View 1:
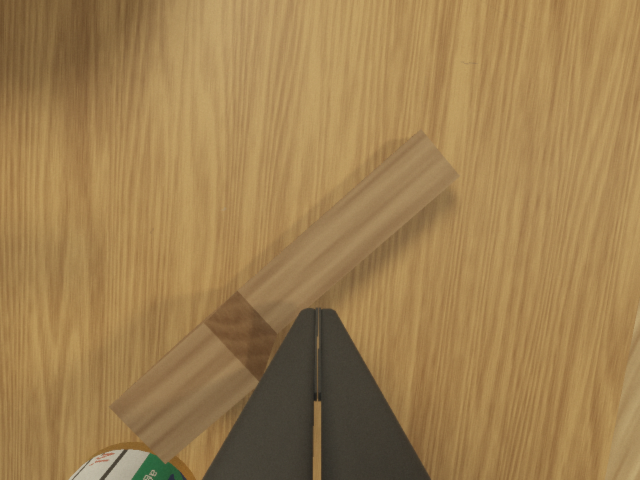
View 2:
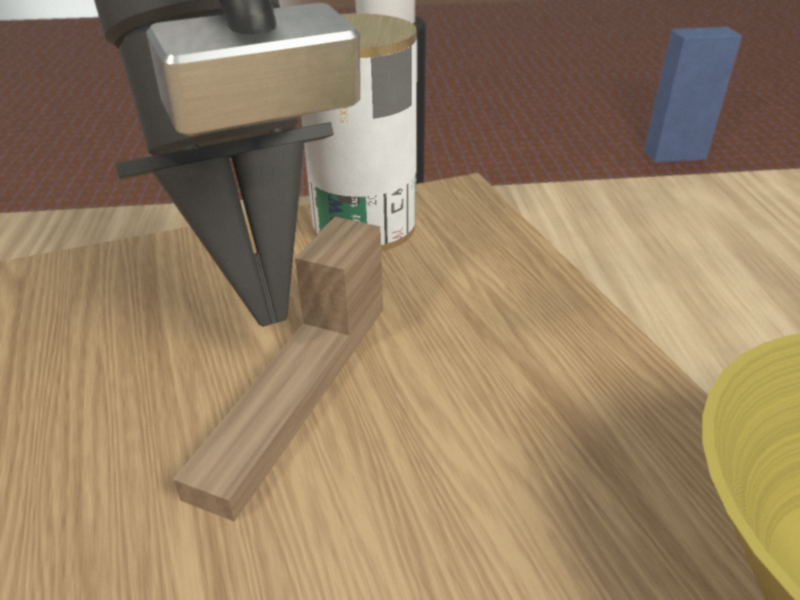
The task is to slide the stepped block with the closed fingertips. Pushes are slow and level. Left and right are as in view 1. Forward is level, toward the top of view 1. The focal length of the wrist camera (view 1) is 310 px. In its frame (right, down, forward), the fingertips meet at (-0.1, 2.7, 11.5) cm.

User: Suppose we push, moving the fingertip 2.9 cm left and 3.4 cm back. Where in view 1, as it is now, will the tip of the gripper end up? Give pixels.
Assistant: (241, 400)

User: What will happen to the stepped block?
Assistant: It slides along with almost no turn.
